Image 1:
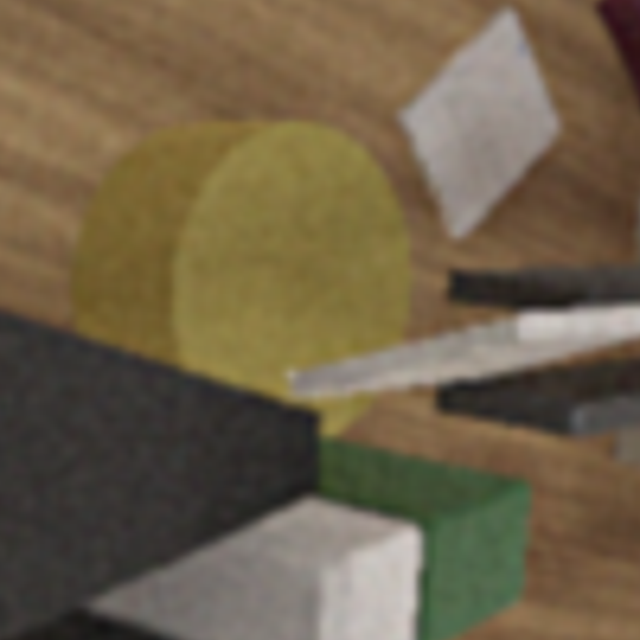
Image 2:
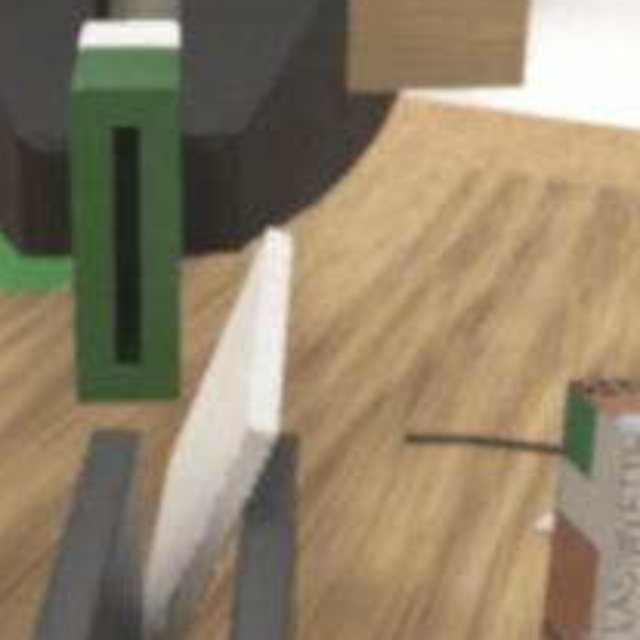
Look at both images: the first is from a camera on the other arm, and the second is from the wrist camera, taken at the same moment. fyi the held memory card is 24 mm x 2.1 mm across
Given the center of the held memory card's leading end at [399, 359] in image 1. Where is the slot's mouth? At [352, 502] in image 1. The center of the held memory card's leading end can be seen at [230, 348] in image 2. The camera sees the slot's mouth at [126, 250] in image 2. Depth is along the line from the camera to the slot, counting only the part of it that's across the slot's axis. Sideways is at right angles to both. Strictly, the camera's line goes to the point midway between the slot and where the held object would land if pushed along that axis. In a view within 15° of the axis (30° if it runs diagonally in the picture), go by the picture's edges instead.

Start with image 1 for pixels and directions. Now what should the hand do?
Swing the held memory card's back end 5 degrees up in the image and 3 degrees towards the camera, pivoting on its leading end. Twist it 21 degrees counterclockwise, as seen from its back end. Move the held memory card 10.3 mm down in the image. Then slide it straight in.

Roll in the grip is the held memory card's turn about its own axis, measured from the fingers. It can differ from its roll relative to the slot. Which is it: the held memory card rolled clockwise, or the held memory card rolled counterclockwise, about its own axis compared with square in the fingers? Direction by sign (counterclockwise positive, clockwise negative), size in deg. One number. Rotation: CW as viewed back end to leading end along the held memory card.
-21
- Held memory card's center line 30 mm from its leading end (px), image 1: [560, 344]
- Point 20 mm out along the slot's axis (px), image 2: [118, 351]
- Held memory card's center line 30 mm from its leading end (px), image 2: [199, 559]
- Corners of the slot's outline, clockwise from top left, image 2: [111, 127], [138, 127], [140, 367], [115, 367]
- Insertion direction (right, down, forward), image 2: [-0.09, -0.24, 0.97]
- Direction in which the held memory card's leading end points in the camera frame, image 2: [0.01, -0.25, 0.97]
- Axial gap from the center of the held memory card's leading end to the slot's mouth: 11.9 mm
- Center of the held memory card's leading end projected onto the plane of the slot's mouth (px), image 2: [225, 288]
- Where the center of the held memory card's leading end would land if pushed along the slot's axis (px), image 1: [316, 380]
